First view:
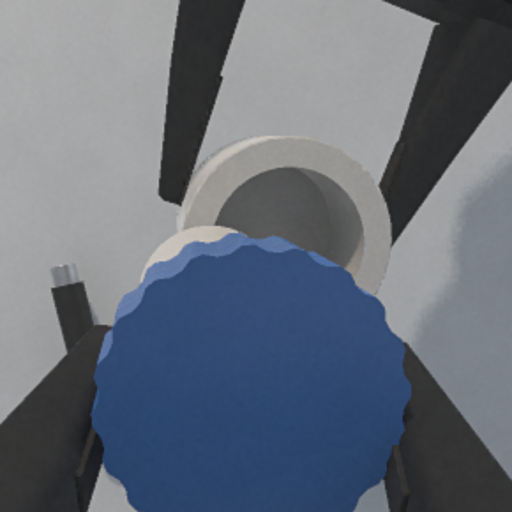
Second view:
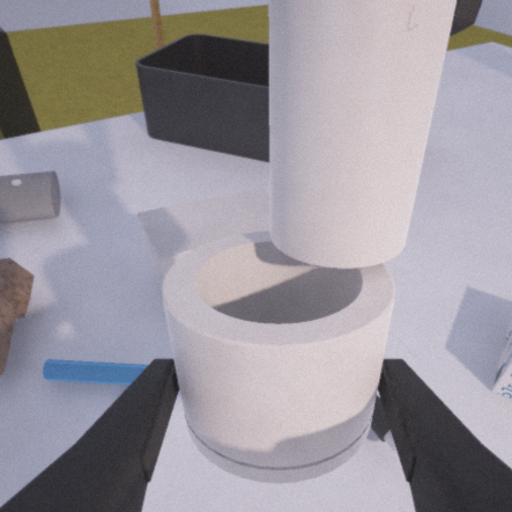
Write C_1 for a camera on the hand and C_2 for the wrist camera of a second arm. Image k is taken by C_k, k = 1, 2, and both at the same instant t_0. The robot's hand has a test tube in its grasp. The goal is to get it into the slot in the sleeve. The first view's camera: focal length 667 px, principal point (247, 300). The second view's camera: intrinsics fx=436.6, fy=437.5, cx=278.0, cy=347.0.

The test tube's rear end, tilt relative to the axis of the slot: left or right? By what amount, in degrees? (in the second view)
right, 1°
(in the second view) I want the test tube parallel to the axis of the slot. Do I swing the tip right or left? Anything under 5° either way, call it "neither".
neither
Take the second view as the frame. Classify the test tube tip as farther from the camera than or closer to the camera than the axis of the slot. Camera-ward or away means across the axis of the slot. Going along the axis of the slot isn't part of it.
farther
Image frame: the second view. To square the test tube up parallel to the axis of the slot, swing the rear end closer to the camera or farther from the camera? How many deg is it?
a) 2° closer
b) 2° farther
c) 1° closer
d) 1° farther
b
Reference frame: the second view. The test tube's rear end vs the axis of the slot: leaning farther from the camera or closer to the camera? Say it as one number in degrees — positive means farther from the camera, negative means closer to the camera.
-2
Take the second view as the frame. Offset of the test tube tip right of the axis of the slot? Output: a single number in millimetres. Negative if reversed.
11
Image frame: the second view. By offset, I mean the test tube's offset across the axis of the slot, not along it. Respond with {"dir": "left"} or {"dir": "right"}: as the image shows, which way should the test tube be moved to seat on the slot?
{"dir": "left"}
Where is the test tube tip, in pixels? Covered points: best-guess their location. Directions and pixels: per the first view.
(209, 295)
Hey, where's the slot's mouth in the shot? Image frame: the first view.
(288, 246)
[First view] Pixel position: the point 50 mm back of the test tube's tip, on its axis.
(241, 371)
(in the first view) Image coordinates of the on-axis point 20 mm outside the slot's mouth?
(311, 264)
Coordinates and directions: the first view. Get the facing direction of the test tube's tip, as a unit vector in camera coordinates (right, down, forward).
[-0.14, -0.20, 0.97]
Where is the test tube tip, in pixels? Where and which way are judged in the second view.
(336, 238)
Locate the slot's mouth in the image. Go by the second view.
(278, 276)
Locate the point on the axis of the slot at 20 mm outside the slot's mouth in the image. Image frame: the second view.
(278, 164)
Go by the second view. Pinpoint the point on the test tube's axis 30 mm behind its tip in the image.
(353, 71)
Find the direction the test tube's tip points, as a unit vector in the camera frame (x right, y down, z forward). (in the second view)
[-0.01, 0.77, 0.64]
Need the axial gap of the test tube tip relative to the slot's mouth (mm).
1 mm
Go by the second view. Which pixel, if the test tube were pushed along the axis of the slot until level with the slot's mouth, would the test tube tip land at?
(336, 244)
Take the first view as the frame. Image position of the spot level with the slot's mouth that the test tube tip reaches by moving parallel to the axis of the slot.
(209, 294)
